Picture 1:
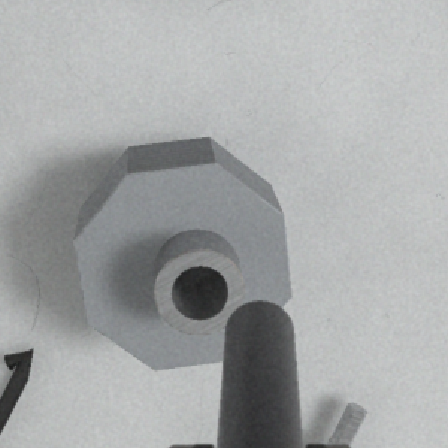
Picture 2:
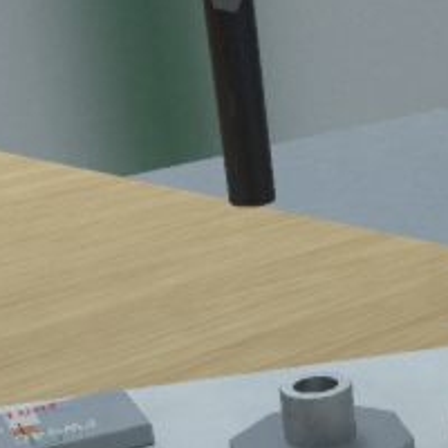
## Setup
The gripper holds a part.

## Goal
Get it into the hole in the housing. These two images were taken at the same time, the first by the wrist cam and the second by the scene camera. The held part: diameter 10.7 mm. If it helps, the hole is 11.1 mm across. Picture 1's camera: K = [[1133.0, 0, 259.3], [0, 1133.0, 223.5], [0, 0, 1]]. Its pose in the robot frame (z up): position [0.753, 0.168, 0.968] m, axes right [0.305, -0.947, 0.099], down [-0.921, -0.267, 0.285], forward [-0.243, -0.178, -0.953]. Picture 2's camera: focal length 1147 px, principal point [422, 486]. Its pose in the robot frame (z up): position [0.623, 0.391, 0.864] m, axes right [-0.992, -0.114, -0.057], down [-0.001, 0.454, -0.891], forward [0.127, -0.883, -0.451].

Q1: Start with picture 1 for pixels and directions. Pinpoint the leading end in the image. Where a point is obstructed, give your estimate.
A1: [259, 332]
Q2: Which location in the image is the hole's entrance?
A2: [200, 293]
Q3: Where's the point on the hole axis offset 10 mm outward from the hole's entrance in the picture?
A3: [202, 311]
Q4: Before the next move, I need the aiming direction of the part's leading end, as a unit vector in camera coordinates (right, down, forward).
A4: [0.00, -0.28, 0.96]
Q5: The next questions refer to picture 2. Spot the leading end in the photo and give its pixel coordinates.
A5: [252, 199]
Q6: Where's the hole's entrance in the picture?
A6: [315, 384]
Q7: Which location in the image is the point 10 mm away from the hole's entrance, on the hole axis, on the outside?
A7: [311, 345]
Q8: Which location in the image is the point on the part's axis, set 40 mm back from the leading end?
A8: [229, 14]
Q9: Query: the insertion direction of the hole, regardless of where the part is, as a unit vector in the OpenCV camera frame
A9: [0.06, 0.89, 0.45]
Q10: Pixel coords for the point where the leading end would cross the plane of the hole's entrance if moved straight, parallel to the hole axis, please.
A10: [274, 379]
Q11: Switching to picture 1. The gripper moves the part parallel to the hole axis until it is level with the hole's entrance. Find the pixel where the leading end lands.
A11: [236, 246]
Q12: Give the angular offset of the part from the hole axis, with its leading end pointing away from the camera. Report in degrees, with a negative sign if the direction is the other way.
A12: 1
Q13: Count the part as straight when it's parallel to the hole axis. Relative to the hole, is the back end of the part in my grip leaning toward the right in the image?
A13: No
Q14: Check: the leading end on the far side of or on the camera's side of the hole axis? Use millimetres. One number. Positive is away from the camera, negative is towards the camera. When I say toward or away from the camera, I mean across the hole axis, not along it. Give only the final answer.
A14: -8
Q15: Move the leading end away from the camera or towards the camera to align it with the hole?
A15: away
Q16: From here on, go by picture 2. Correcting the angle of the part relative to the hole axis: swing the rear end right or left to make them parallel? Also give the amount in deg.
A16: 0°
